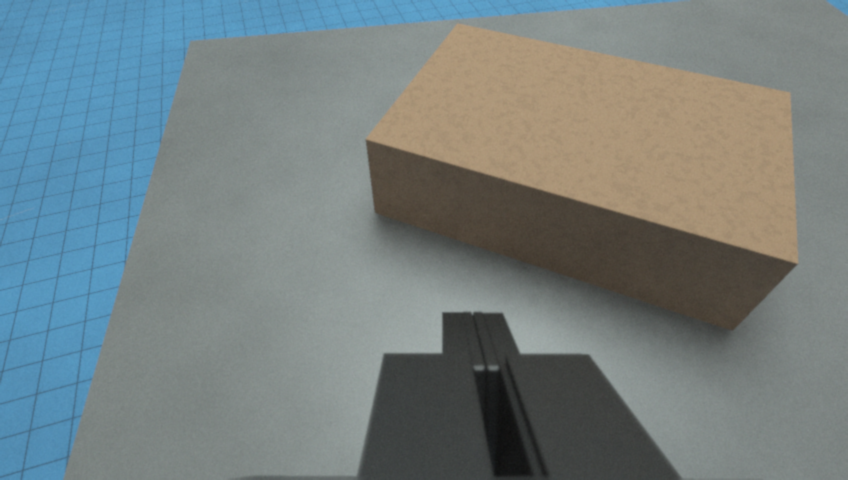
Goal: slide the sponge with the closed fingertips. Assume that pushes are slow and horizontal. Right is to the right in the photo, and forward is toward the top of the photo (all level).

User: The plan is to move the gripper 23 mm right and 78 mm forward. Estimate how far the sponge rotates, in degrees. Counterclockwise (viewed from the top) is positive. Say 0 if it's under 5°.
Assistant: -27

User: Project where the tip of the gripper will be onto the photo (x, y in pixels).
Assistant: (524, 144)
